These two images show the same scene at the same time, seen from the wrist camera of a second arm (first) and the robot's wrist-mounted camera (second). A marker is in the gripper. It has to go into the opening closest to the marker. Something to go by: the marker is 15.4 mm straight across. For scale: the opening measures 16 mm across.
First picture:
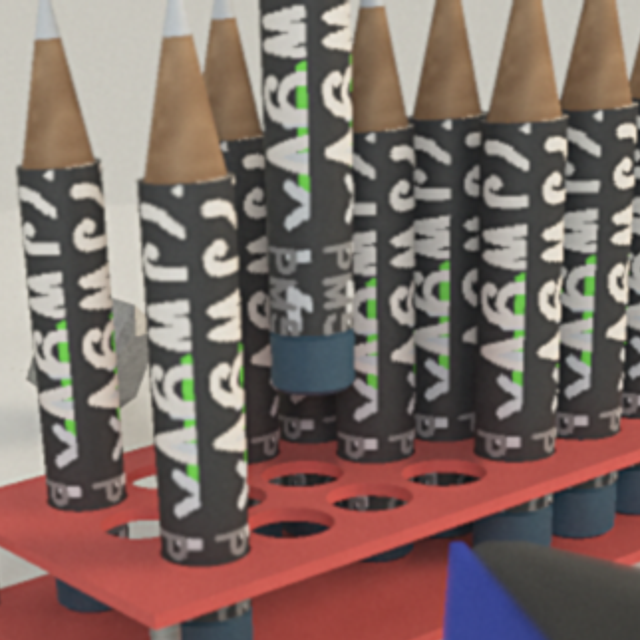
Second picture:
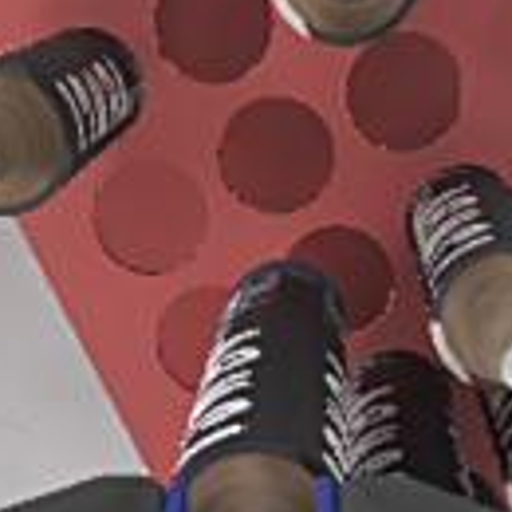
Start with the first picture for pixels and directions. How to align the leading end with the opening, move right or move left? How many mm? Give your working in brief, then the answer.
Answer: Leading end at (313, 385), opening at (302, 473)
Gap along the axis ≈ 19.5 mm
Pushed straight in, it lands at (315, 483)
Its miss has a component of 12.8 px right
Scale that way ≈ 5.18 px/mm
Offset = 12.8 / 5.18 = 2.5 mm
So: left, 2.5 mm
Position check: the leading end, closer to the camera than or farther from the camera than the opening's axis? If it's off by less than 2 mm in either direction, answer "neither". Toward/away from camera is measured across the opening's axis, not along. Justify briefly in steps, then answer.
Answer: Leading end at (313, 385), opening at (302, 473)
Gap along the axis ≈ 19.5 mm
Pushed straight in, it lands at (315, 483)
Its miss has a component of 10.2 px closer to the camera
Scale that way ≈ 1.67 px/mm
Offset = 10.2 / 1.67 = 6.1 mm
So: closer
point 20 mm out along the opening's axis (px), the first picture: (299, 375)
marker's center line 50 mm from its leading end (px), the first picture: (306, 109)
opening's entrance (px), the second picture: (336, 282)
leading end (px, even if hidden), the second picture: (285, 317)
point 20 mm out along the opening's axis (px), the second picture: (336, 312)
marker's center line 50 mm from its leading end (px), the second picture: (271, 419)
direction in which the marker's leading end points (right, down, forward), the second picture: [0.03, -0.31, 0.95]
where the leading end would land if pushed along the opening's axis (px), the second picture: (289, 288)
